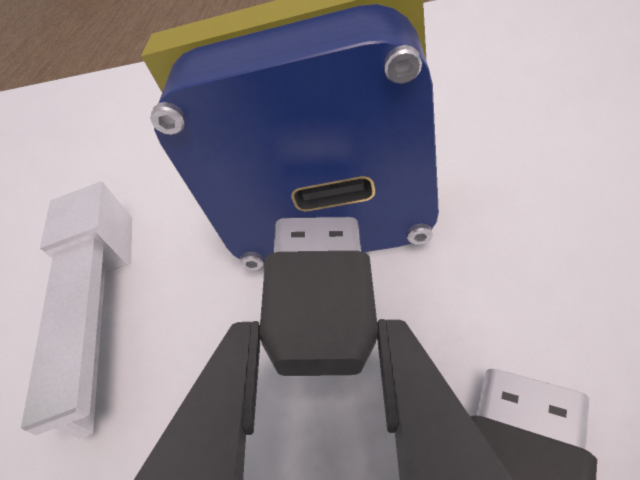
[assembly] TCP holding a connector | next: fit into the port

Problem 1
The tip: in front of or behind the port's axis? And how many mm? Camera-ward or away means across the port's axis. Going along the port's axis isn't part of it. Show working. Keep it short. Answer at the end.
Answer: Tip at (316, 227), port at (333, 194)
Gap along the axis ≈ 10.3 mm
Pushed straight in, it lands at (316, 196)
Its miss has a component of 1.0 px away from the viewer
Scale that way ≈ 2.9 px/mm
Offset = 1.0 / 2.9 = 0.3 mm
Answer: Behind, 0.3 mm

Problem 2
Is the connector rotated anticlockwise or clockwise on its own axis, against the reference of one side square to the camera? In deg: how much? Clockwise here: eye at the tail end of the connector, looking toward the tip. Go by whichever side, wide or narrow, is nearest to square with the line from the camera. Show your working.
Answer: Across its tip, its midline runs from (276, 227) to (357, 226)
Square to the camera, that would run from (276, 227) to (357, 226)
So it's rolled about 0°
Answer: 0°

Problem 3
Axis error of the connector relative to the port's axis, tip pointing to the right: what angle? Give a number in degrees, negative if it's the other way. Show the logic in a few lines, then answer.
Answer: Tip at (316, 227)
30 mm back along its center line: (318, 345)
If it were straight, that would be at (318, 345)
The difference has a component of 0.0 px to the right
At about 5.27 px/mm, that's 0.0 / 5.27 = 0.0 mm
Its tail end leans asin(0.0 / 30) = 0° that way
Answer: 0

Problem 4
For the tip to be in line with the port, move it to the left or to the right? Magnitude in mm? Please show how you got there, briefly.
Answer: Tip at (316, 227), port at (333, 194)
Gap along the axis ≈ 10.3 mm
Pushed straight in, it lands at (316, 196)
Its miss has a component of 16.8 px to the left
Scale that way ≈ 4.04 px/mm
Offset = 16.8 / 4.04 = 4.2 mm
Answer: Right, 4.2 mm

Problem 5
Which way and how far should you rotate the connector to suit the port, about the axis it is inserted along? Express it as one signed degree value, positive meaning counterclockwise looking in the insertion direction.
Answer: +13°

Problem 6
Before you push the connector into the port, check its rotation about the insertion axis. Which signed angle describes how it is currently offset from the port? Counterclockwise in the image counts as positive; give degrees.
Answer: -13°

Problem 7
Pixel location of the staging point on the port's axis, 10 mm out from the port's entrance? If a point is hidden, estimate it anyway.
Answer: (334, 224)

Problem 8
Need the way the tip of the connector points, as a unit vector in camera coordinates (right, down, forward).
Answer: [-0.01, -0.77, 0.64]

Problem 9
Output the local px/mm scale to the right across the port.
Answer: 4.1

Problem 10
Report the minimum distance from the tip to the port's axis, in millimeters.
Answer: 4.2 mm
